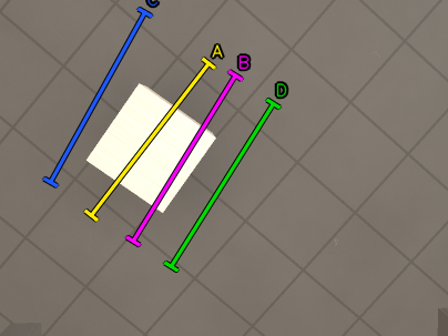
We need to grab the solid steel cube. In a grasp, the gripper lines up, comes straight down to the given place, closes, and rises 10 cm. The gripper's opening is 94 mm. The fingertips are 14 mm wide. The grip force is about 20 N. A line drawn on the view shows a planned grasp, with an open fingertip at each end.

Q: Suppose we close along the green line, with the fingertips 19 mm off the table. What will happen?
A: The fingers miss it, and close on air.
